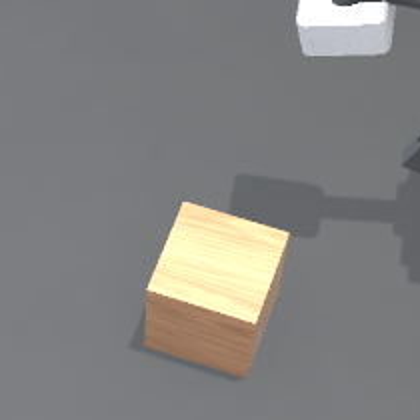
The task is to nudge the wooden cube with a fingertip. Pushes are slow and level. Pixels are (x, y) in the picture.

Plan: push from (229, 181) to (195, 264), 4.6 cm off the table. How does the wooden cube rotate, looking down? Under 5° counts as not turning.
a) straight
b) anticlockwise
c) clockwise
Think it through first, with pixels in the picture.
In the picture, it goes mostly down.
The center of mass is at (215, 290). Projected to the push's height, it's at (217, 271).
The push's line passes left of the center of mass.
Pushing down, left of the center of mass, turns it counterclockwise.
Answer: b
